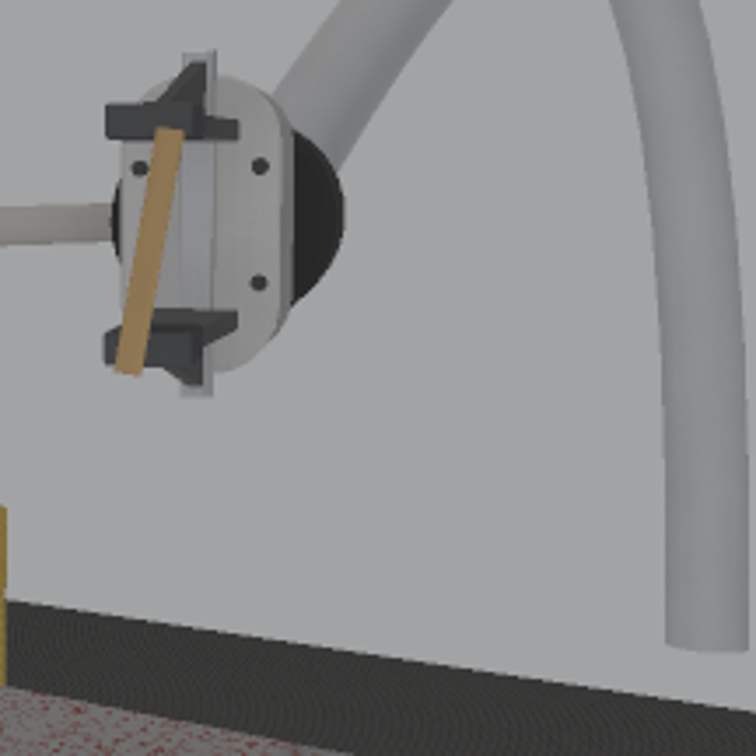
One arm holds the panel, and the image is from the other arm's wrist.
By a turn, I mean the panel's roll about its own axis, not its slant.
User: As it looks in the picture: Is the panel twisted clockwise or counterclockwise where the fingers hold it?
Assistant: clockwise
